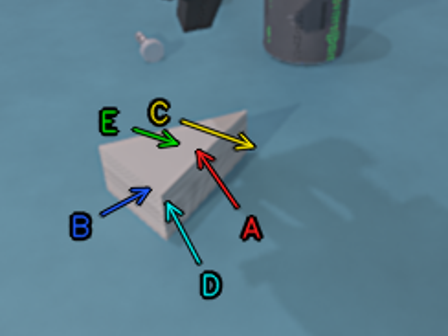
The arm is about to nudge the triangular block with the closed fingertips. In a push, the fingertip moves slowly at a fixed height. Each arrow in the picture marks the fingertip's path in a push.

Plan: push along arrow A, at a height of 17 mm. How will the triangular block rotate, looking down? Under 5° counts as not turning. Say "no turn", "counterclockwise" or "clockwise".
counterclockwise
